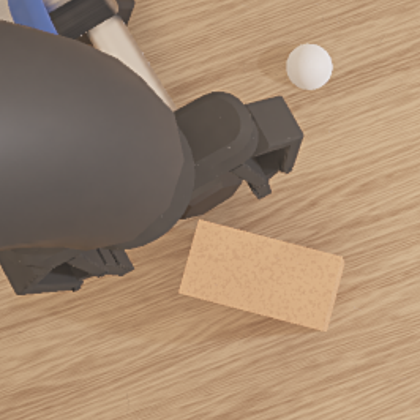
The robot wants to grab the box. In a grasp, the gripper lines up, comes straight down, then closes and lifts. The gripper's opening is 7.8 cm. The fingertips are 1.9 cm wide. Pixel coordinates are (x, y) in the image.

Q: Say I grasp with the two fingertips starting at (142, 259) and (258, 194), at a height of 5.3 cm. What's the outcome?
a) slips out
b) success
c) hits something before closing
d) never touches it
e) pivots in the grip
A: d
